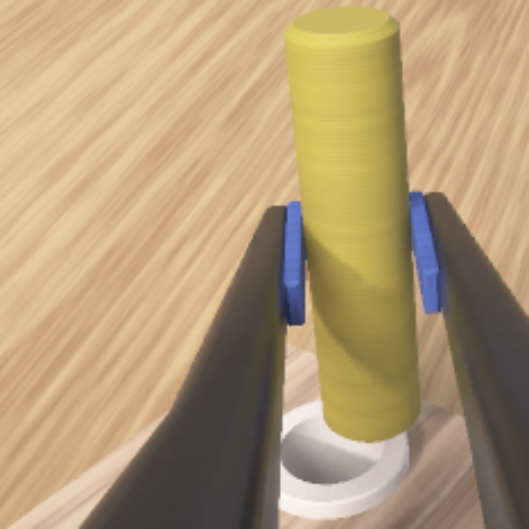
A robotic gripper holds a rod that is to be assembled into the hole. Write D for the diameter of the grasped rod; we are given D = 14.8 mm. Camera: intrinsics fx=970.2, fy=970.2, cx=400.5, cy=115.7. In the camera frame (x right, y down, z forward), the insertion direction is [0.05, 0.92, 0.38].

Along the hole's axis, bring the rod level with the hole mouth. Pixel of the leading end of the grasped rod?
(375, 449)

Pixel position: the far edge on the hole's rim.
(329, 412)

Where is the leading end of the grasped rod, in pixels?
(372, 414)

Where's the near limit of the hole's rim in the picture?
(334, 484)

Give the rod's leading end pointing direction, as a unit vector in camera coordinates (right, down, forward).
[0.05, 0.92, 0.38]

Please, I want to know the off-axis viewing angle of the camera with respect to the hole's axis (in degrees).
49.5 deg

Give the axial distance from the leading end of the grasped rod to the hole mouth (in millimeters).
6.6 mm

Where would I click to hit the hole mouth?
(331, 446)

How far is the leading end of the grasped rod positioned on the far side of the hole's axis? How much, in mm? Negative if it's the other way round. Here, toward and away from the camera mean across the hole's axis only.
-1.8

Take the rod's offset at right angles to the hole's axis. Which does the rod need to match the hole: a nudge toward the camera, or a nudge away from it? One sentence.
It needs a nudge away from the camera.

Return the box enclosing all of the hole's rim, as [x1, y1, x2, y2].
[279, 412, 383, 484]
